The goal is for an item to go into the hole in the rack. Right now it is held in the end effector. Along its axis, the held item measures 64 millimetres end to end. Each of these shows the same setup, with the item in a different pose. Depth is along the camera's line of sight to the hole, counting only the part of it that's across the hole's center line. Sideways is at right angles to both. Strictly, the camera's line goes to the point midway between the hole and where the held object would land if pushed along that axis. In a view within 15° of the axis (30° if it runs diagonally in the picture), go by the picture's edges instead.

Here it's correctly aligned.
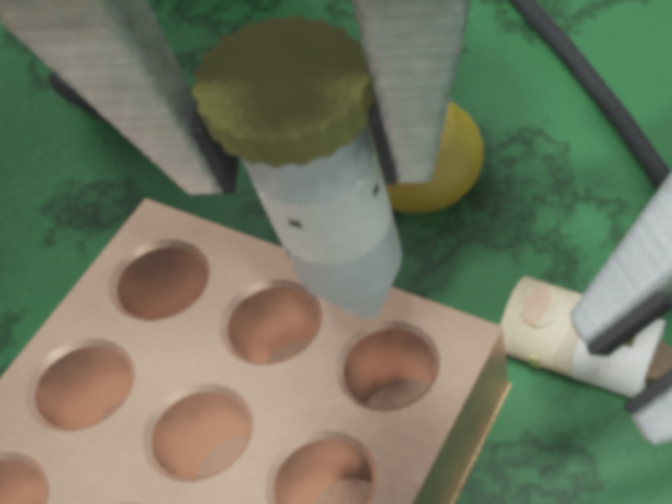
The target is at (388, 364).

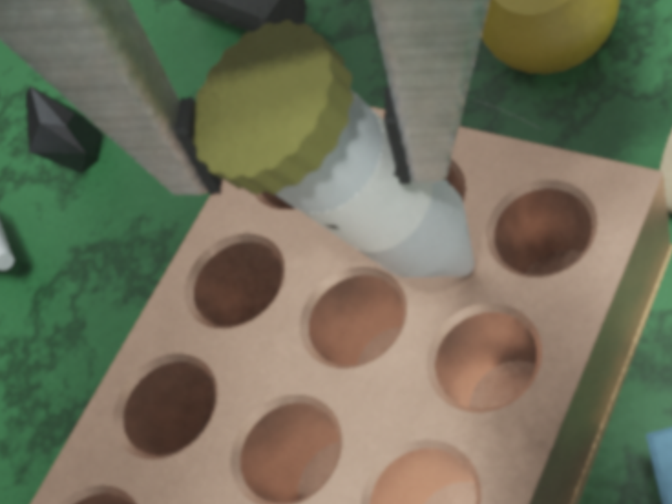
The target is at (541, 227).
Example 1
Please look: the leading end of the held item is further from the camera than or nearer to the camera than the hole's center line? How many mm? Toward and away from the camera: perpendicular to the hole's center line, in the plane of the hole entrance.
2.8 mm nearer
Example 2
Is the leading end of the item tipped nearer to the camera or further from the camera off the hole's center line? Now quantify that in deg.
1° further
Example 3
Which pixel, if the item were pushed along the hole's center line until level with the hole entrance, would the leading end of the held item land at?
(468, 272)
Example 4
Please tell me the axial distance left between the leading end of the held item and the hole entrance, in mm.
3.3

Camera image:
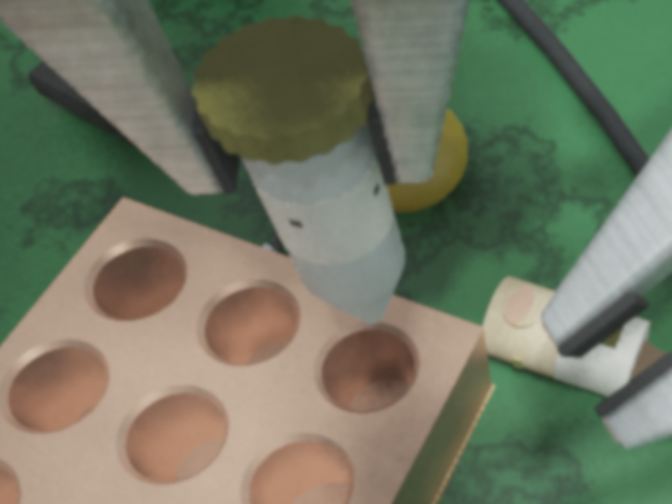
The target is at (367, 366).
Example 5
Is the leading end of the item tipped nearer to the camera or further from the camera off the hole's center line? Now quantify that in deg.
2° nearer
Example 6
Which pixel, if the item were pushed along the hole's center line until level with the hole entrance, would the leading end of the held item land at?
(390, 364)
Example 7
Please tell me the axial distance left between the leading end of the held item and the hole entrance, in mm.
22.6

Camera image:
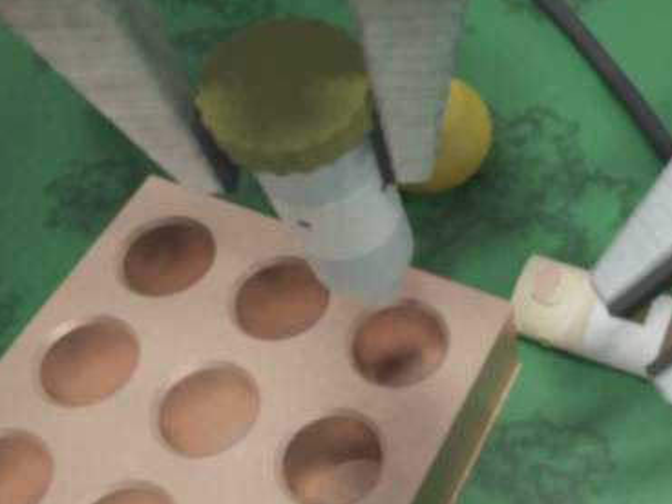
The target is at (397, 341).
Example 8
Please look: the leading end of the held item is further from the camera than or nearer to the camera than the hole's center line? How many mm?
0.1 mm nearer
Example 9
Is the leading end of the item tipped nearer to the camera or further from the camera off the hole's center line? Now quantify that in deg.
3° further
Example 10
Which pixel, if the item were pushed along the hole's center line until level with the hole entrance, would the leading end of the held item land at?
(398, 341)
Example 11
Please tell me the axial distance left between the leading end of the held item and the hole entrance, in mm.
20.1

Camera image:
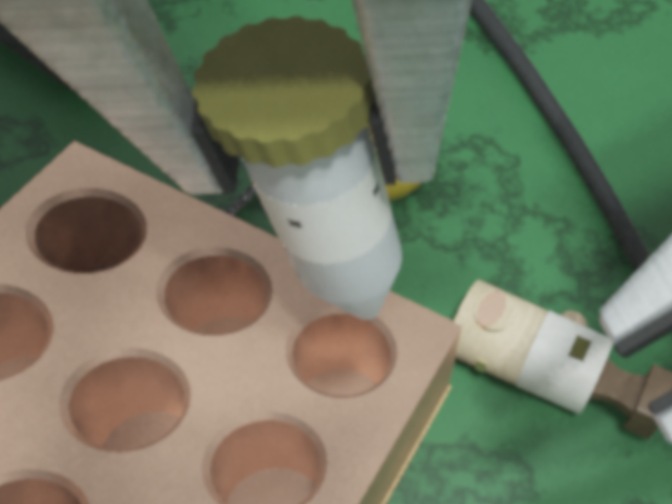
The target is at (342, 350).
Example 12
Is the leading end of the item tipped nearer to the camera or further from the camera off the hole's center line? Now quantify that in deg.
1° further
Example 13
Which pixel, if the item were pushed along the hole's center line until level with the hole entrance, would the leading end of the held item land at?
(365, 352)
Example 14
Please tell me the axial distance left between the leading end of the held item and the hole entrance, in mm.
18.1

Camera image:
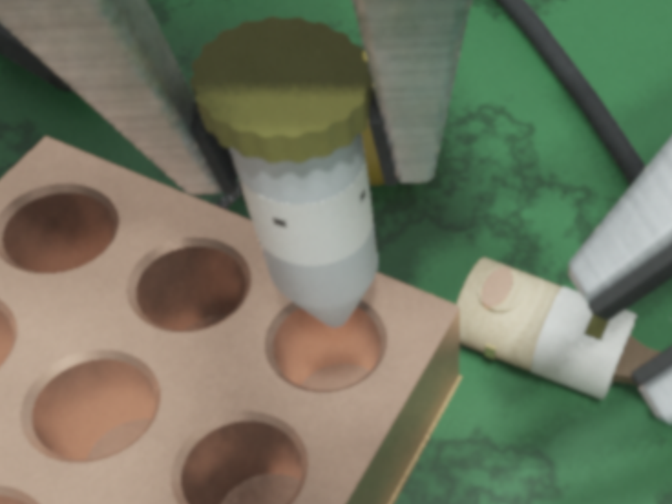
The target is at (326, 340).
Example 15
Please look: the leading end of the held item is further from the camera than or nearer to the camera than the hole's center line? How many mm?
5.4 mm further
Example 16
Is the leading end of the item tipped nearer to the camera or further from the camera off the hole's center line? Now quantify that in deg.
0°
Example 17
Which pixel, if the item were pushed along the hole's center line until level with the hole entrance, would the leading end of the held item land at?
(335, 317)
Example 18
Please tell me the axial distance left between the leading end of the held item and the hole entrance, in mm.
0.2

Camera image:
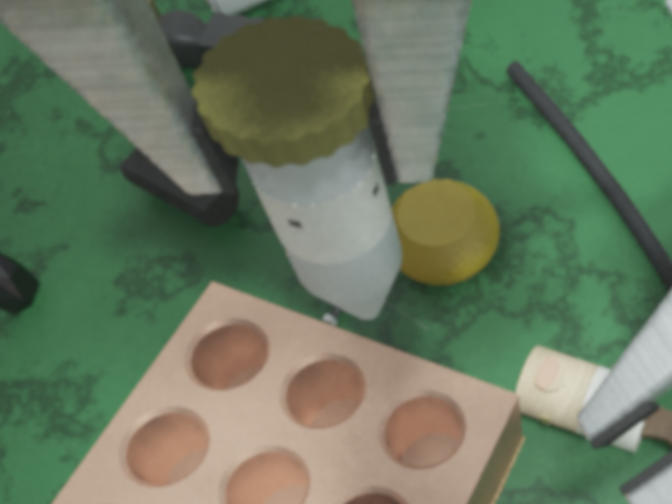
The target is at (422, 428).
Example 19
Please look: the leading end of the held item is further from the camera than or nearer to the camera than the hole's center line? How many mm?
0.6 mm nearer
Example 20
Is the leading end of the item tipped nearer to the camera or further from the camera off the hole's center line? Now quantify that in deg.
0°
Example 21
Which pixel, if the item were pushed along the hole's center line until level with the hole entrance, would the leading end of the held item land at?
(414, 433)
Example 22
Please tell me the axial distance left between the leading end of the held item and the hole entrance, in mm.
65.8

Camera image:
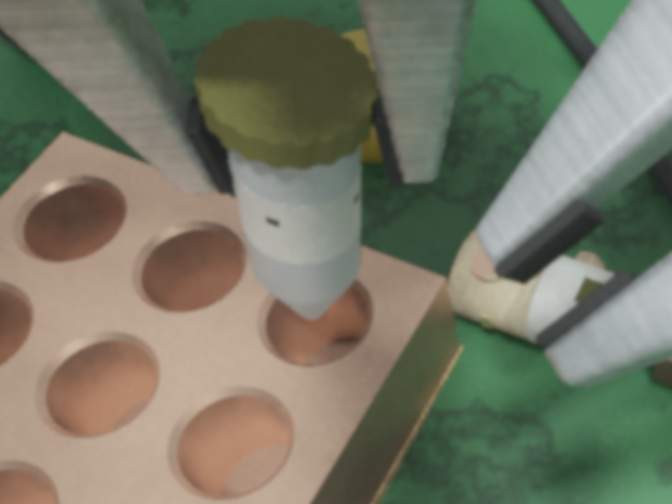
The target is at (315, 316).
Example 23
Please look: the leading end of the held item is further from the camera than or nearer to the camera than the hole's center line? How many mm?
0.1 mm nearer
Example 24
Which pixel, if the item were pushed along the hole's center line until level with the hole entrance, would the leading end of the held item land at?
(314, 316)
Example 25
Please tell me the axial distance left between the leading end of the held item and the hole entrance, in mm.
3.1
